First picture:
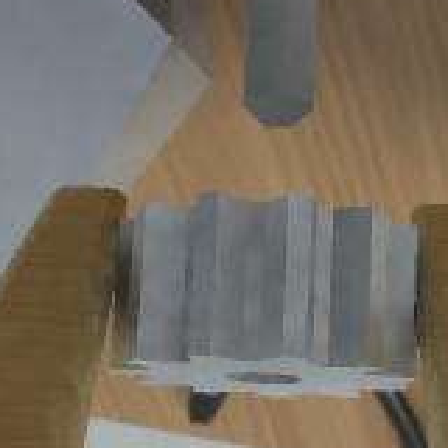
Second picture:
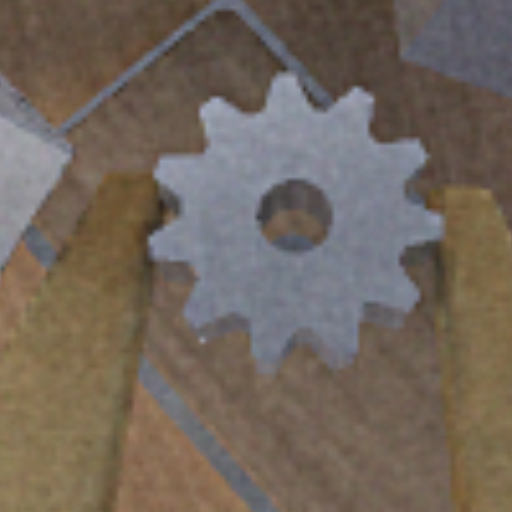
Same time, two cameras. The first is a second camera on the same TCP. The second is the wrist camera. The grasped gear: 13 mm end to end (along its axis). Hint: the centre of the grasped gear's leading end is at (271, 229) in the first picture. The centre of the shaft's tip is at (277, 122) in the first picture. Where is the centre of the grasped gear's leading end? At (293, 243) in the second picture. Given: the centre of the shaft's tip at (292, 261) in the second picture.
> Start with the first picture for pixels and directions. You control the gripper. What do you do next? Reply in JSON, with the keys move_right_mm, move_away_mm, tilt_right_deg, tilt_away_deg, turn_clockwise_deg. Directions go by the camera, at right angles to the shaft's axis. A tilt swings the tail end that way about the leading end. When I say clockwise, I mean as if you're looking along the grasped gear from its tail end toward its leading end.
{"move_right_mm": 0.0, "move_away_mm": -0.1, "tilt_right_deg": 0, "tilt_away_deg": 0, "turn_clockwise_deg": 0}
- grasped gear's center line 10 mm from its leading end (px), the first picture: (266, 339)
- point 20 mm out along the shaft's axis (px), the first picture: (266, 338)
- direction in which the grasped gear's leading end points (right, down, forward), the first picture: [0.03, -0.97, 0.23]
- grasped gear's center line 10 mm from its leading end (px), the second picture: (294, 223)
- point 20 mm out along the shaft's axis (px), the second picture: (294, 224)
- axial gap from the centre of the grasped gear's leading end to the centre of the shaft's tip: 10.1 mm
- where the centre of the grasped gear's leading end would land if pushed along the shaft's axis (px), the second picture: (292, 260)
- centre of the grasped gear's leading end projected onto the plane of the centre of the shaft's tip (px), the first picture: (276, 122)
